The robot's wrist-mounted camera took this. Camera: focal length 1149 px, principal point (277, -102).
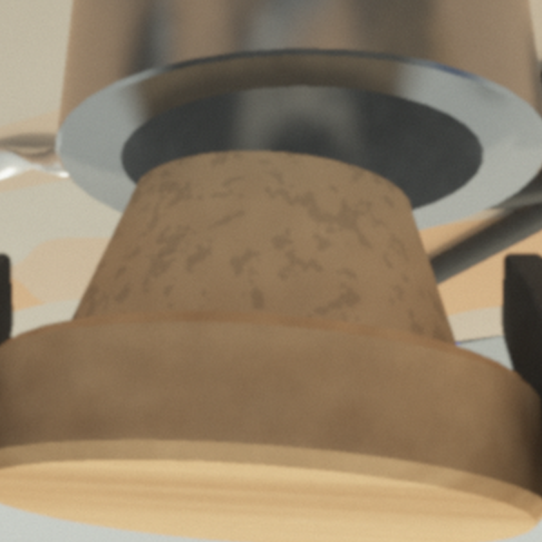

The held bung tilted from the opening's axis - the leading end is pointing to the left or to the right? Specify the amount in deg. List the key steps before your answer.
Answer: Leading end at (272, 205)
20 mm back along its center line: (256, 447)
If it were straight, that would be at (271, 448)
The difference has a component of 14.8 px to the left
At about 12.46 px/mm, that's 14.8 / 12.46 = 1.2 mm
Its tail end leans asin(1.2 / 20) = 3° that way, so its leading end points to the right
Final answer: right, 3°
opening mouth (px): (301, 165)
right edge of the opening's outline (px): (481, 164)
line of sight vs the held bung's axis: 70°
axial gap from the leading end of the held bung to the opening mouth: 4.0 mm
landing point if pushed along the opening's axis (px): (272, 163)
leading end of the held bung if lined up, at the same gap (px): (302, 207)
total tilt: 3°
